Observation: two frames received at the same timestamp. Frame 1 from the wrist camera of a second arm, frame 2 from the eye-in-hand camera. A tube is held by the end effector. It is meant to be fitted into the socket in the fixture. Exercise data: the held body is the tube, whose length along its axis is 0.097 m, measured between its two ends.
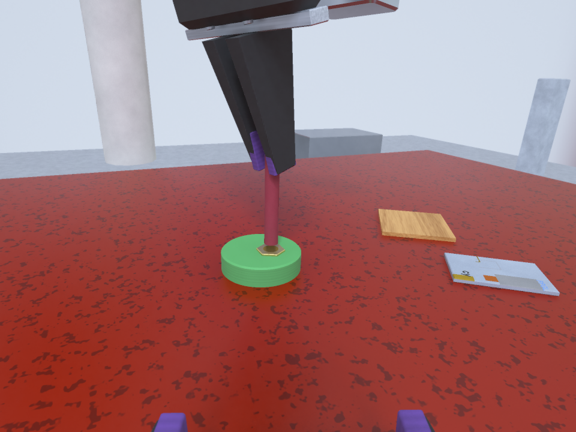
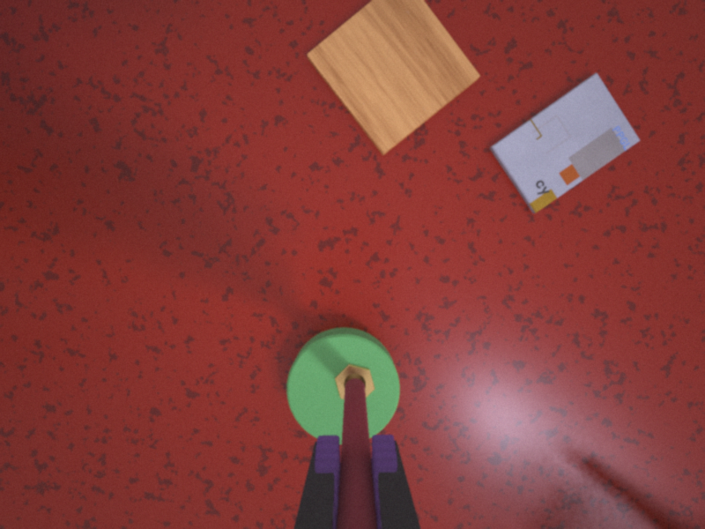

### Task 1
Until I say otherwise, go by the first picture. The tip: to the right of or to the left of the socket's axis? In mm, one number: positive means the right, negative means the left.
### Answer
+0.1
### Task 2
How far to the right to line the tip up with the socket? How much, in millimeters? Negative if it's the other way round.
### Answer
-0.1
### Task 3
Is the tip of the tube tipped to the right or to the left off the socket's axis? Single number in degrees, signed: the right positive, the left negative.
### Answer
0
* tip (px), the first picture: (271, 242)
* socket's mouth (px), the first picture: (270, 248)
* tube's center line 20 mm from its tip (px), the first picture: (271, 215)
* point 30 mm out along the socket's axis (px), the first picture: (271, 207)
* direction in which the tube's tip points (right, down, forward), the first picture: [-0.03, 0.94, 0.34]
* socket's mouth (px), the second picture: (354, 384)
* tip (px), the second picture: (354, 388)
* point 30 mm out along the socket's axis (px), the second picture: (355, 418)
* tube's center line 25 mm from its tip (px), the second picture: (355, 416)
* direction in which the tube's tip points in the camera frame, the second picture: [0.00, -0.05, 1.00]
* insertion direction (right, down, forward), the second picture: [0.00, -0.05, 1.00]
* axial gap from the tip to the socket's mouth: 4.4 mm
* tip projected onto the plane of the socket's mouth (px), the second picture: (354, 384)
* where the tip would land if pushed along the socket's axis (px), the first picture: (270, 248)
